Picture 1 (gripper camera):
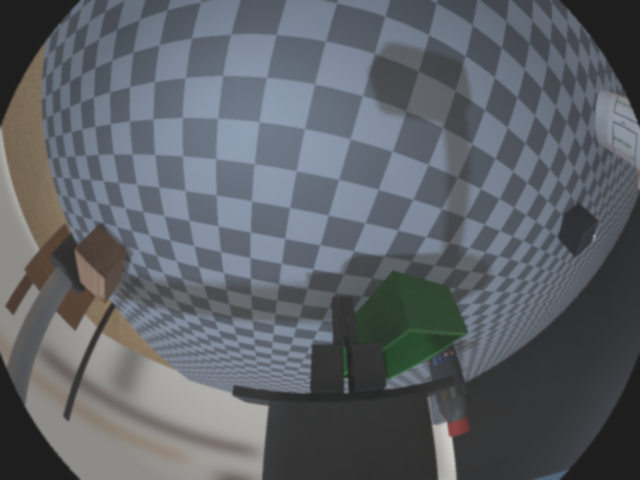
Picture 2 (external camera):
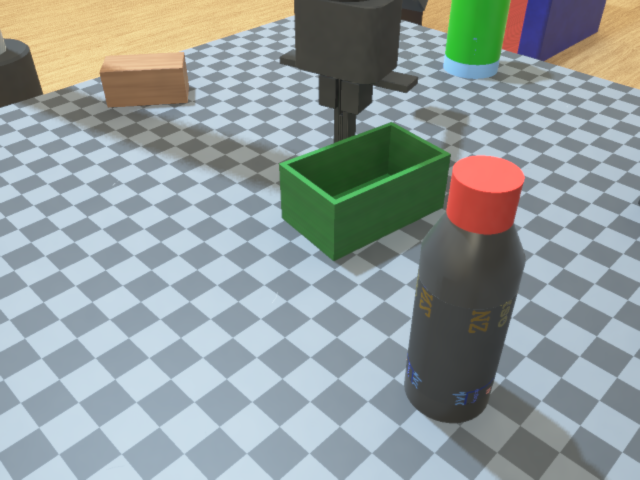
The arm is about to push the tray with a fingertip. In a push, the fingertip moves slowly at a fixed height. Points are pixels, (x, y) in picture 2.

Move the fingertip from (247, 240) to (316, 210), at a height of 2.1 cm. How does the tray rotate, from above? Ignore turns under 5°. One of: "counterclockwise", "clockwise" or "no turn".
no turn
